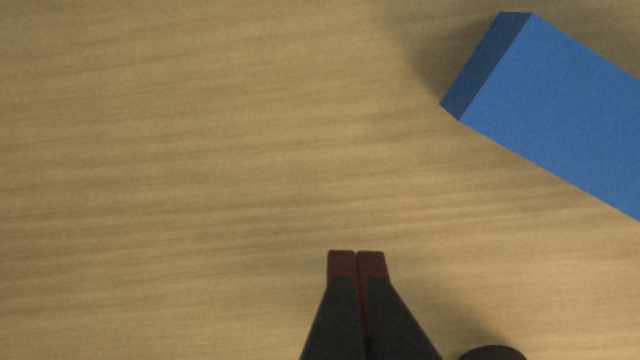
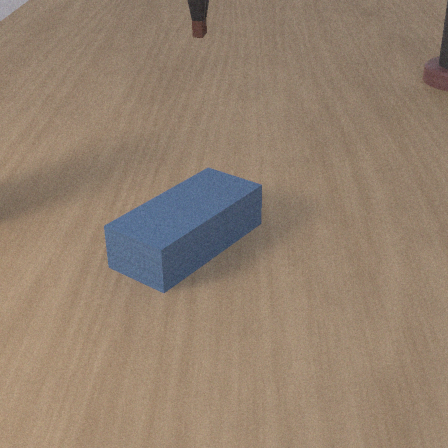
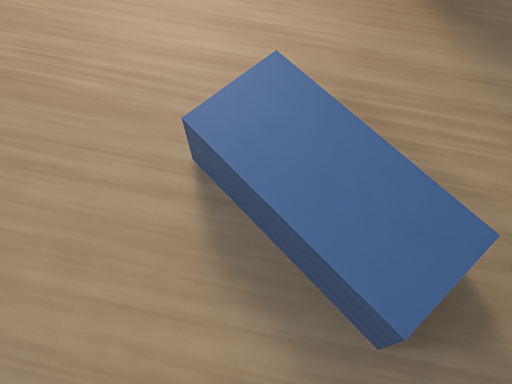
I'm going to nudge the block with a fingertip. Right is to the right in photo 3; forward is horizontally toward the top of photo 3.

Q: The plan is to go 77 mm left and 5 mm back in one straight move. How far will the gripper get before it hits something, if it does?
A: All the way
